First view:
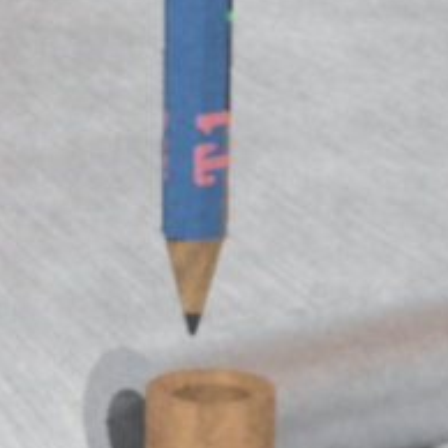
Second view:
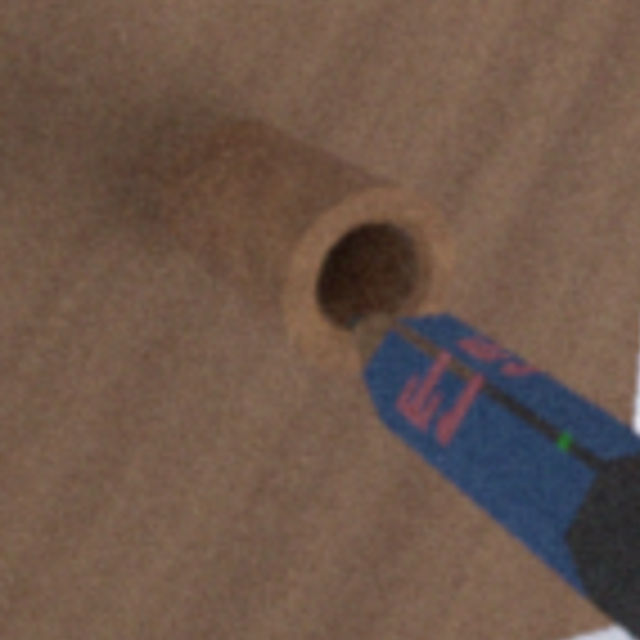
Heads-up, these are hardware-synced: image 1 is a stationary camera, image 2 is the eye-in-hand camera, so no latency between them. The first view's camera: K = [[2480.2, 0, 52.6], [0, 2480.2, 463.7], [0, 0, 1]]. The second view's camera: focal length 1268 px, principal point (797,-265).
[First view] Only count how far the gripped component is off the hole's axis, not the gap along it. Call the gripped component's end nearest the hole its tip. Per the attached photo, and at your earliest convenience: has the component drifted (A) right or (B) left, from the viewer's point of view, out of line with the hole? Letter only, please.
B

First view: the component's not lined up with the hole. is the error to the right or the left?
to the left

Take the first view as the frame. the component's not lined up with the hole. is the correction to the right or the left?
to the right

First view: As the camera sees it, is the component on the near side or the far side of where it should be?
the far side

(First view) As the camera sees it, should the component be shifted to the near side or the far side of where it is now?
the near side
